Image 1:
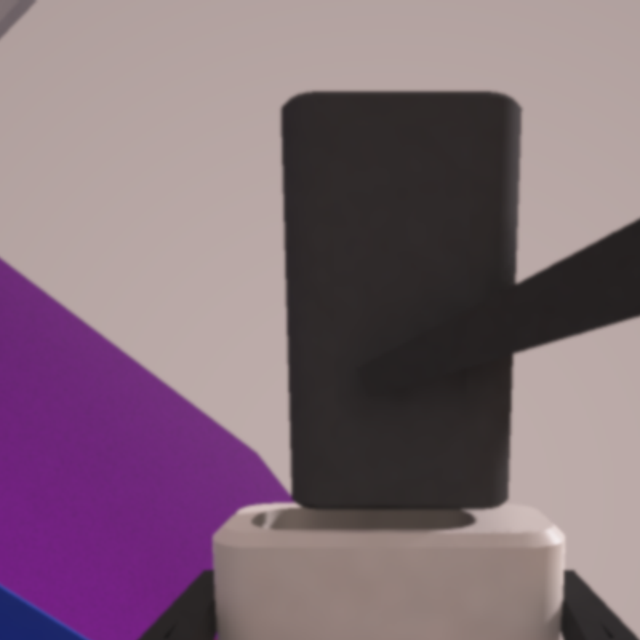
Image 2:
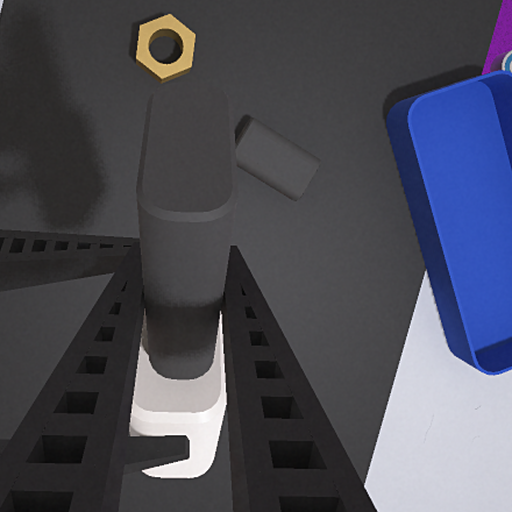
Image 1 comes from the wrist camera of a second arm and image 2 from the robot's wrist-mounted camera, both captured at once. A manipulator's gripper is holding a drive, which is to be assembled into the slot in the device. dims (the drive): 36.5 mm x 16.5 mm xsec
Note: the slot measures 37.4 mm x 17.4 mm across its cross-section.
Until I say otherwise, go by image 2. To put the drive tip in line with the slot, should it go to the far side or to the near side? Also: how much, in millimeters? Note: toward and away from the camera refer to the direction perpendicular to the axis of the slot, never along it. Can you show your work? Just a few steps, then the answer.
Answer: Image 2: tip at (182, 314), slot at (176, 299)
Image 1: tip at (399, 501), slot at (364, 517)
Let g be the gap along the axis, d the offset away from image 2's camera, and s the offset to the right in image 2
s ≈ 1.9 mm
In image 2 it looks -4.0 mm out along the axis: 0.52 g + 0.86 d - 0.01 s = -4.0
In image 1 it looks 2.8 mm out along the axis: 0.98 g + 0.01 d + 0.22 s = 2.8
Solving: g = 2.5 mm, d = -6.1 mm
Answer: Far side, 6.1 mm

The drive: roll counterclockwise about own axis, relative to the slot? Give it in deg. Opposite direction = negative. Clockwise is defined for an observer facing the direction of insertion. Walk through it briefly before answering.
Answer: Across its tip, its midline runs from (156, 313) to (209, 315)
Matched to the slot, that would run from (156, 313) to (209, 315)
So it's rolled about 0°
Answer: 0

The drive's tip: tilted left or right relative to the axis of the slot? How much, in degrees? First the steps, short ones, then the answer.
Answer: Tip at (182, 314)
50 mm back along its center line: (187, 184)
If it were straight, that would be at (187, 184)
The difference has a component of 0.0 px right
At about 5.18 px/mm, that's 0.0 / 5.18 = 0.0 mm
Its tail end leans asin(0.0 / 50) = 0° that way
Answer: 0 degrees
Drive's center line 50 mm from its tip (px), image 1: (400, 189)
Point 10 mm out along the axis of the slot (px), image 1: (363, 459)
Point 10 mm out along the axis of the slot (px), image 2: (176, 279)
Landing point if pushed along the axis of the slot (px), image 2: (182, 318)
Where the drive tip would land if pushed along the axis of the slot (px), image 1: (399, 515)
